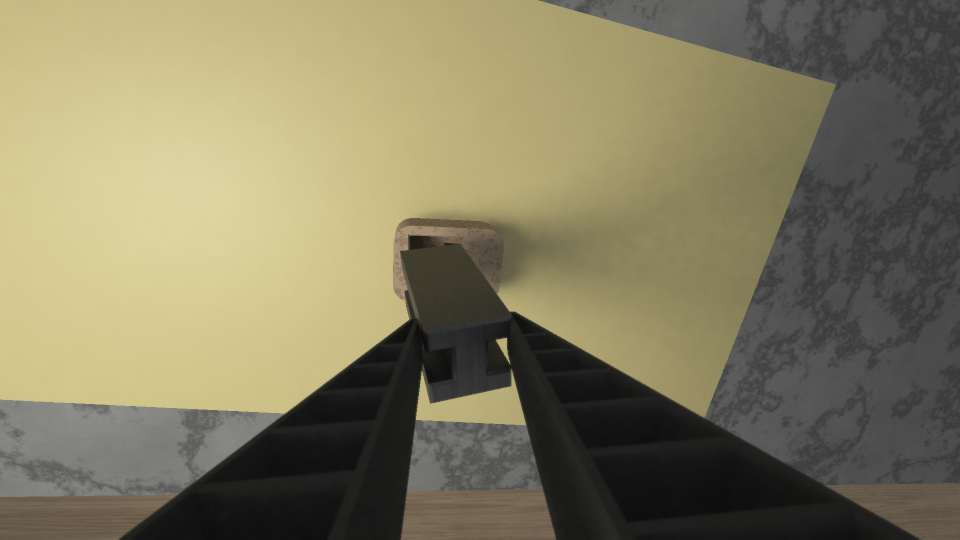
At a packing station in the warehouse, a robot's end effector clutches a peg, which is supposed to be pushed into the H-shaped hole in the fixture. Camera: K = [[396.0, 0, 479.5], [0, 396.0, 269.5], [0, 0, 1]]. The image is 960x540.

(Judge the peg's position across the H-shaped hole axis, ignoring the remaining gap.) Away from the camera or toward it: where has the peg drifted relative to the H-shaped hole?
Toward it
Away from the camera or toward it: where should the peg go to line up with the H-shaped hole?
Away from it
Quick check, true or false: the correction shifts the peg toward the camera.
False
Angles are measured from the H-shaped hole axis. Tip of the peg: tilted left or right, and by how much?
Left by 6°
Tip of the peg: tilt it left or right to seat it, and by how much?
Right by 6°
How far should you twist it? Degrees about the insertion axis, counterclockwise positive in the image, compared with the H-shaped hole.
-7
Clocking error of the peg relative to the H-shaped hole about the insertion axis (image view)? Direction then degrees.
CCW 7 deg
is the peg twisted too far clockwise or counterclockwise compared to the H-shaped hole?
counterclockwise
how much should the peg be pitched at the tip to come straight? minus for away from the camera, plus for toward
-6°
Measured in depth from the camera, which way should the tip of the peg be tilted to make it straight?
Away from the camera
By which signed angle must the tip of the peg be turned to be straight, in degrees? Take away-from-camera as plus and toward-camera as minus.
+6°
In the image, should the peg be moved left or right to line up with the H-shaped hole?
Right
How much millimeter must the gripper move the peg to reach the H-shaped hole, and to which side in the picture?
2.7 mm to the right
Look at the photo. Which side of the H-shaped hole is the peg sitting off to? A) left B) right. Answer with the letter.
A
